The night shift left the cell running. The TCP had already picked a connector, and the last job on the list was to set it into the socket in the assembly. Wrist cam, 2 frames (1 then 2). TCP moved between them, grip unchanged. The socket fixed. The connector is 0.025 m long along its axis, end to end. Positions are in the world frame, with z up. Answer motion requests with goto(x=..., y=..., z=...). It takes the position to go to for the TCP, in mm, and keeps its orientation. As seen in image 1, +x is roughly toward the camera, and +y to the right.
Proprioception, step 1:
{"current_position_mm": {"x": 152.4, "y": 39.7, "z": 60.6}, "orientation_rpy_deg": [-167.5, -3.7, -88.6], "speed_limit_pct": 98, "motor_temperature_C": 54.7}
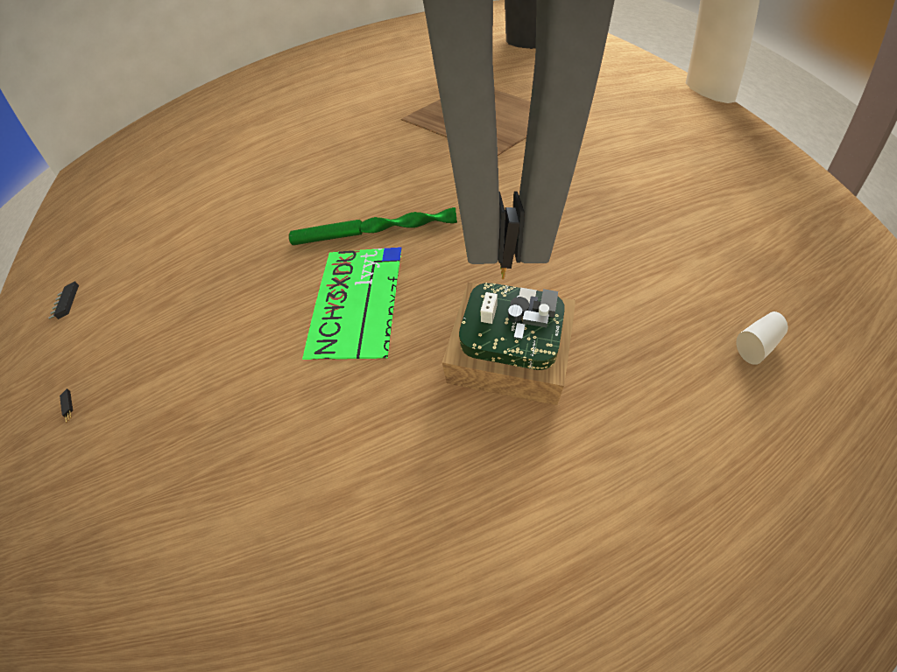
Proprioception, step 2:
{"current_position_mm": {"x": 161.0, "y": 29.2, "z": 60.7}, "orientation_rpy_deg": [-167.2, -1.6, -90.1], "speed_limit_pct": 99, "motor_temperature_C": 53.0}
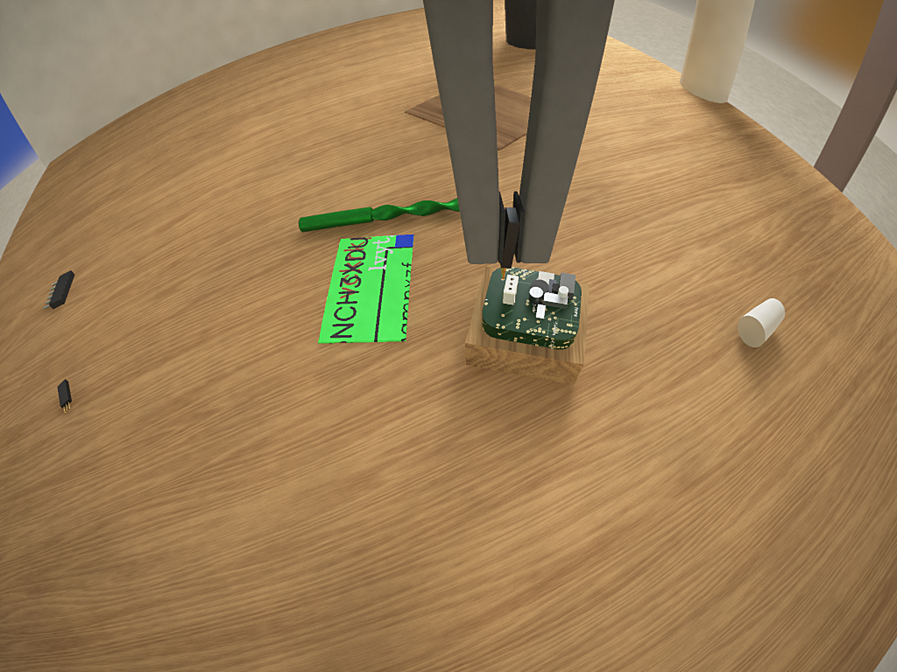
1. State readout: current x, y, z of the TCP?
{"x": 161.0, "y": 29.2, "z": 60.7}
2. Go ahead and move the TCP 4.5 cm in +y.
goto(x=161.0, y=74.2, z=60.7)
